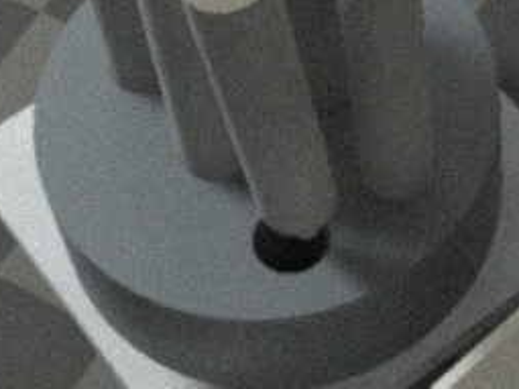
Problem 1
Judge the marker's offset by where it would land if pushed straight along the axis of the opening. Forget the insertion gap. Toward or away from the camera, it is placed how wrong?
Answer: Too much toward the camera
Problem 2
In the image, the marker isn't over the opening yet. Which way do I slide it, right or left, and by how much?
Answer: Left, 4.2 mm
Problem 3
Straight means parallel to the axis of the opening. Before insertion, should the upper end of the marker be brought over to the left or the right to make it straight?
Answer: right
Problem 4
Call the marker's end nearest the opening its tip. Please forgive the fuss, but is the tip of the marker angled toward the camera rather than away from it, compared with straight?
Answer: No
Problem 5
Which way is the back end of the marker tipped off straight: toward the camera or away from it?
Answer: The back end is tipped toward the camera.
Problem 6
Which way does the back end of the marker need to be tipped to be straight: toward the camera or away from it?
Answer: The back end needs to be tipped away from the camera.
